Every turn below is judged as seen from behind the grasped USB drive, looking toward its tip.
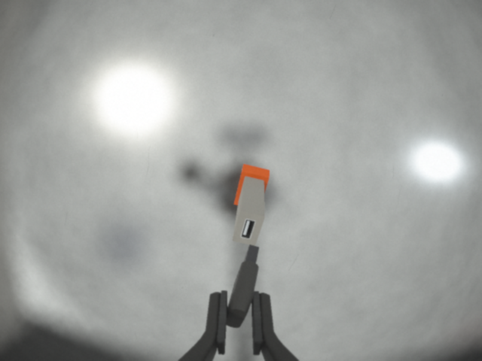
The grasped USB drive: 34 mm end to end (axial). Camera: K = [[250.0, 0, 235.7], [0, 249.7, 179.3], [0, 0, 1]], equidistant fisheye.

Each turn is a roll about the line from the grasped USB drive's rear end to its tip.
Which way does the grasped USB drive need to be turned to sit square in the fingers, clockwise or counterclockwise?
Counterclockwise
